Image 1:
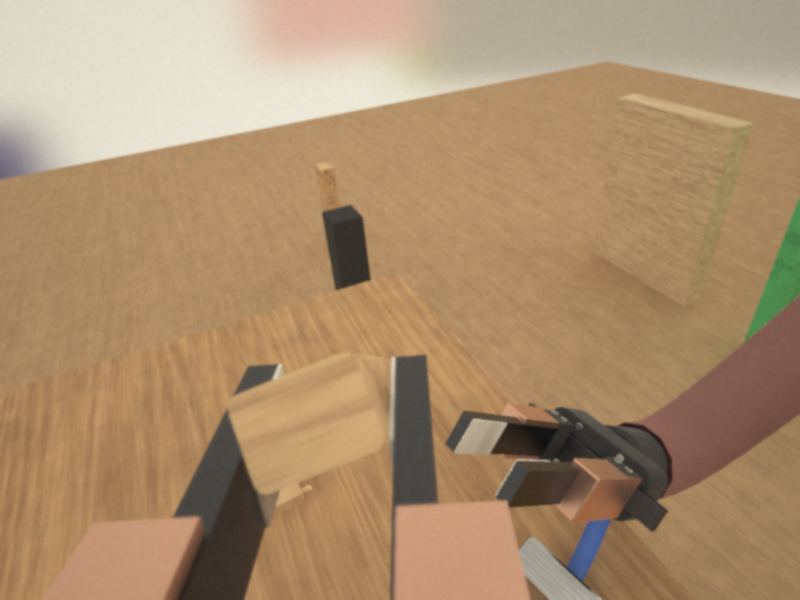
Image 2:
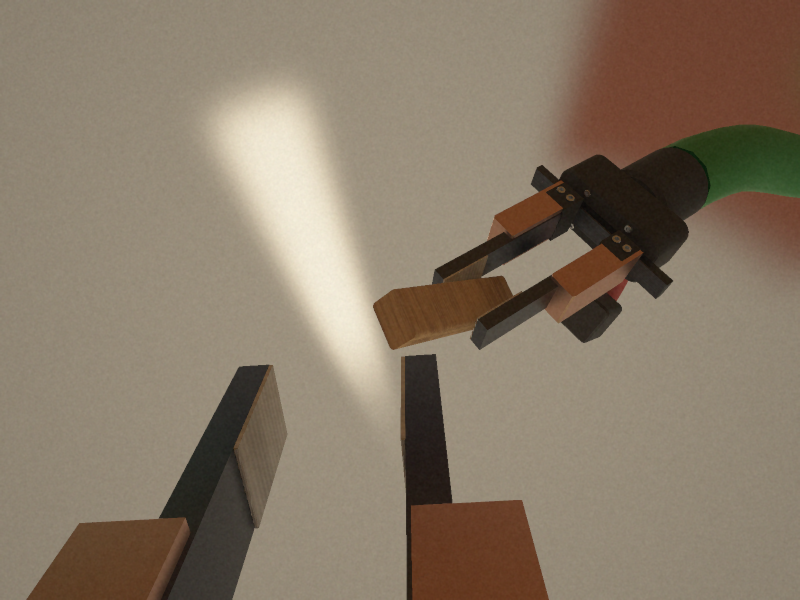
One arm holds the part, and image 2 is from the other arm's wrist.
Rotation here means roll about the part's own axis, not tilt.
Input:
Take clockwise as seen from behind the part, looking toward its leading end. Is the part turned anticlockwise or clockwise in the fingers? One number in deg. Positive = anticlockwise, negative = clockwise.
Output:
18
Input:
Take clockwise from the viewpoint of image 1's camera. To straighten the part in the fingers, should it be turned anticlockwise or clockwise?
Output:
clockwise
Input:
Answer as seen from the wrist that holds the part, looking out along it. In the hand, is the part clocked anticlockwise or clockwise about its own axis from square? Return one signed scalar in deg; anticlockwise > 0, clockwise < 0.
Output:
18
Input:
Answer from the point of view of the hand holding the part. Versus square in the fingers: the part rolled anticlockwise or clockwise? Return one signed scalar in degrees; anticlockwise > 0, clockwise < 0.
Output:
18
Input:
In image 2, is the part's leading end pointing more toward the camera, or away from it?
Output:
toward
